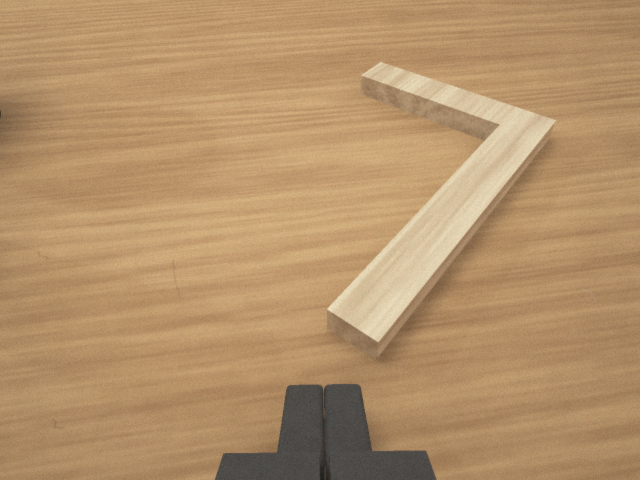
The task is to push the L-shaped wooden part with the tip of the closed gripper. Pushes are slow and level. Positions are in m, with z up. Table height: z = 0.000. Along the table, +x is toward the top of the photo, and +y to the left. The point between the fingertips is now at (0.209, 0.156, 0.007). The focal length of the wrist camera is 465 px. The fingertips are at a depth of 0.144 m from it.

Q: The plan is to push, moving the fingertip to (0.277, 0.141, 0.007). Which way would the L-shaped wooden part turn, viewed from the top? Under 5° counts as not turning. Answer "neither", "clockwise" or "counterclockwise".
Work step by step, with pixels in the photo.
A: The push goes from (323, 400) to (359, 238).
In the photo, it goes mostly up.
The center of mass is at (449, 163).
The push's line passes left of the center of mass.
Pushing up, left of the center of mass, turns it clockwise.
Answer: clockwise

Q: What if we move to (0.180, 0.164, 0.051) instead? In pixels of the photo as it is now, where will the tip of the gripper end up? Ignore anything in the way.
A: (284, 444)
